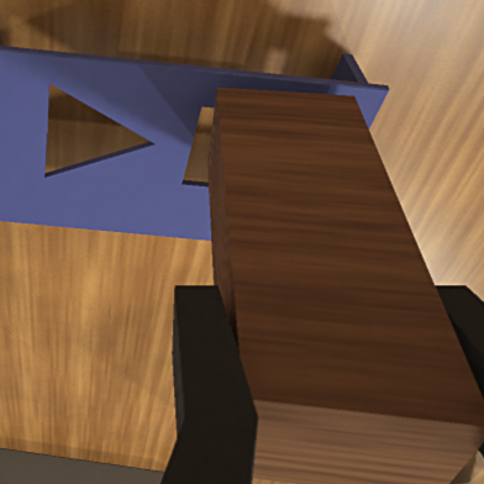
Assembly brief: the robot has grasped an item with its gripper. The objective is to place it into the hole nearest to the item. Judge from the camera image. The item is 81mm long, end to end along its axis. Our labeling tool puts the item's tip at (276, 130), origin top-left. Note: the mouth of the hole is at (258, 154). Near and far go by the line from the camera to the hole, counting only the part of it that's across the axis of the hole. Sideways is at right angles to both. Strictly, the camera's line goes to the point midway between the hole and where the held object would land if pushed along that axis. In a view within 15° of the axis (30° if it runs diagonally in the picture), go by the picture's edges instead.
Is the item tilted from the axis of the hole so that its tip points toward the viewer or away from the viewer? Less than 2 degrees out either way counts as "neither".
away

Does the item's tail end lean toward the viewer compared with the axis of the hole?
yes

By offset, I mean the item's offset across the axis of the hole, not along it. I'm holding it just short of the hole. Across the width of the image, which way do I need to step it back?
To the left.

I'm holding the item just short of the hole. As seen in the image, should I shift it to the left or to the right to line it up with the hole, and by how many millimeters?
To the left, 6.7 mm

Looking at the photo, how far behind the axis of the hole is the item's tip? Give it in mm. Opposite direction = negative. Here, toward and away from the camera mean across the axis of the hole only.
-11.3

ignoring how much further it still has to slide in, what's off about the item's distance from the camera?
it's too close

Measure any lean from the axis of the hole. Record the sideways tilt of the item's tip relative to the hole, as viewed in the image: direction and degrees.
Right, 3.6°

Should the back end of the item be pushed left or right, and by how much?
Right, 3.6°

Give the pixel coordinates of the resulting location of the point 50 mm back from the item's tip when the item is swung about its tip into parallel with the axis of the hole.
(327, 292)

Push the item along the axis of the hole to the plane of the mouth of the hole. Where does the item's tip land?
(273, 121)

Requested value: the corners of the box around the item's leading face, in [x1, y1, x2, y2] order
[207, 87, 354, 170]

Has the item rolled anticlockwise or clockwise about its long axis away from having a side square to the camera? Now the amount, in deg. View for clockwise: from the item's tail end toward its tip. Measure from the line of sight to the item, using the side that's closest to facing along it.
clockwise, 18.3 degrees

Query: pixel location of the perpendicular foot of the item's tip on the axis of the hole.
(260, 163)

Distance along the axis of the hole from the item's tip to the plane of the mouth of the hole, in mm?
3.7 mm

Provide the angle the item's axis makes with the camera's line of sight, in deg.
40.2 degrees

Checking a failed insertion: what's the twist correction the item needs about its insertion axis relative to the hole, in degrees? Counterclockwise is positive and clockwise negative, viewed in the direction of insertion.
-6.0°

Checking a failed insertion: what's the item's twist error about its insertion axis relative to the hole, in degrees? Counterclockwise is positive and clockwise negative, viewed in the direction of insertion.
6.0°
